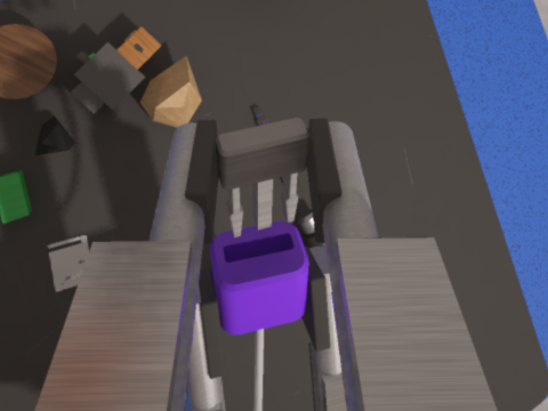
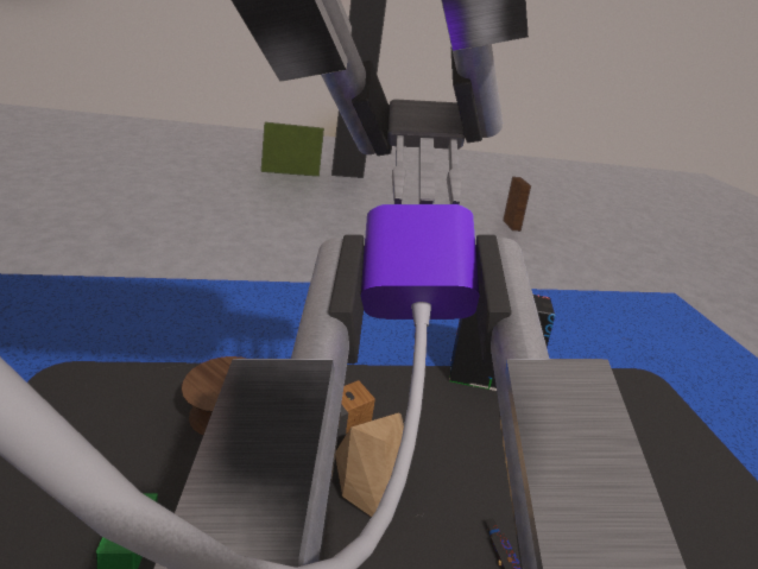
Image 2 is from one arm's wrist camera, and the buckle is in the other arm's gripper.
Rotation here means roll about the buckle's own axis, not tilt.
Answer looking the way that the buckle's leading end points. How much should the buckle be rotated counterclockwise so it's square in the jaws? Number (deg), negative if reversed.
-17.5
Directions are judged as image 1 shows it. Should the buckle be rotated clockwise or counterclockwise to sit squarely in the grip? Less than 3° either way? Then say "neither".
clockwise
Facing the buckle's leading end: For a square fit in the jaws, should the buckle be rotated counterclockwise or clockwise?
counterclockwise
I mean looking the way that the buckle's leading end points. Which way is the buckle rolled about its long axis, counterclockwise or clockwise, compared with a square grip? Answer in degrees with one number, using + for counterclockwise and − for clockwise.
17.5
